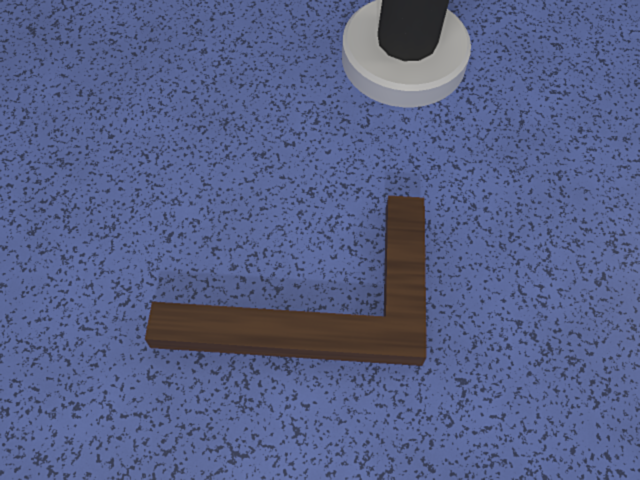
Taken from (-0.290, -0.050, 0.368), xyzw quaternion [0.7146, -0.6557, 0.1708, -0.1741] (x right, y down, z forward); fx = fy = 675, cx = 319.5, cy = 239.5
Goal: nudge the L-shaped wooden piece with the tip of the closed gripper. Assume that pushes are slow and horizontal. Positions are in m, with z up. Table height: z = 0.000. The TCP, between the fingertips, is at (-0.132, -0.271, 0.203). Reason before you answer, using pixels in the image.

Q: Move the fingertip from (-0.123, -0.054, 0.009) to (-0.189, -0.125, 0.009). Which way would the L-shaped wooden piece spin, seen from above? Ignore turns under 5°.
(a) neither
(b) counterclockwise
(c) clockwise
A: Center of mass: (328, 307)
Path: (340, 279) to (463, 402)
Looking along the push, its line passes 0.016 m left of the center of mass.
Pushing on the left turns it clockwise.
Answer: c
